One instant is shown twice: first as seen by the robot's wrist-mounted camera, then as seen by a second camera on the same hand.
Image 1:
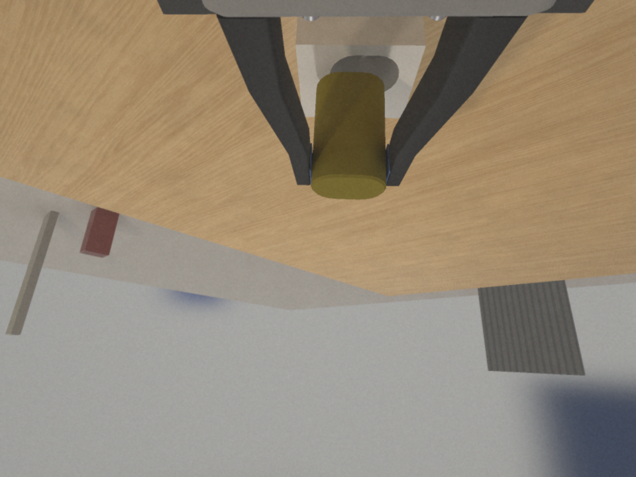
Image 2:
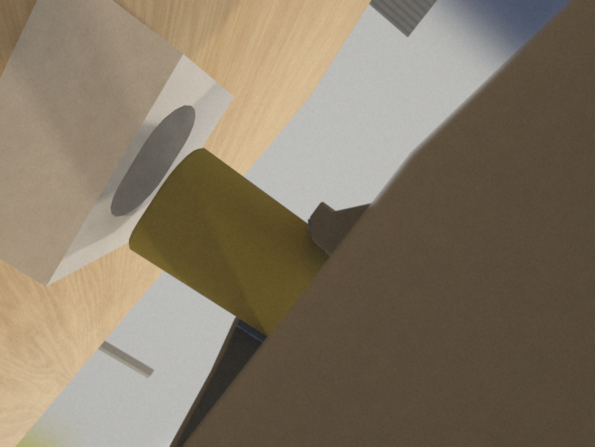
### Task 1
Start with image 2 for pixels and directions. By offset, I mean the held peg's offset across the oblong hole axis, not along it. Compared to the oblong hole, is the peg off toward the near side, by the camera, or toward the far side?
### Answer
Toward the far side, 5 mm.
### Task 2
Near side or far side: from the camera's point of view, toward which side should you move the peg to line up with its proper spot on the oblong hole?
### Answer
Near side
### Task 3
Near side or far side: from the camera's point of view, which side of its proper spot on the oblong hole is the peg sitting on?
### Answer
Far side
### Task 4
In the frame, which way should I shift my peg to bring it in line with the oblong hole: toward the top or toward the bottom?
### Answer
top
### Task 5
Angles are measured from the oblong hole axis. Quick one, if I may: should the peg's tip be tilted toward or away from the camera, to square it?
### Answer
Away
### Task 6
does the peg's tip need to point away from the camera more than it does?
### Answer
yes
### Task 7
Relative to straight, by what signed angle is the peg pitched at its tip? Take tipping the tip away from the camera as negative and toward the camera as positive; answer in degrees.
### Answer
+2.2°
